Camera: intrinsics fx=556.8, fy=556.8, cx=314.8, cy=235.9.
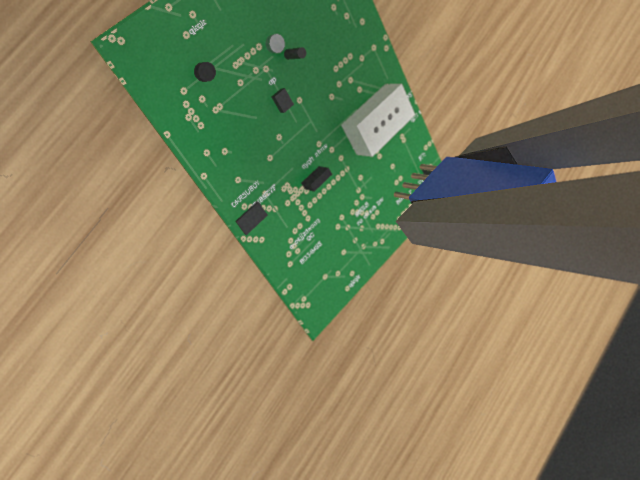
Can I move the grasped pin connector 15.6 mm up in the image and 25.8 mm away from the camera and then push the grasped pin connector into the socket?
No. Swing the grasped pin connector's rear end 2.1° towards the camera, pivoting on its leading end. Then make that move, and guide it straight in.
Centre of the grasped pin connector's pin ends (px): (408, 180)
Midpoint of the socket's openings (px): (387, 120)
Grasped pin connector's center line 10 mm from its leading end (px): (441, 185)
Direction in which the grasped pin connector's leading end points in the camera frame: [-0.62, -0.20, 0.76]
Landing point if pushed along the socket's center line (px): (317, 165)
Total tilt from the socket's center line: 2.2°
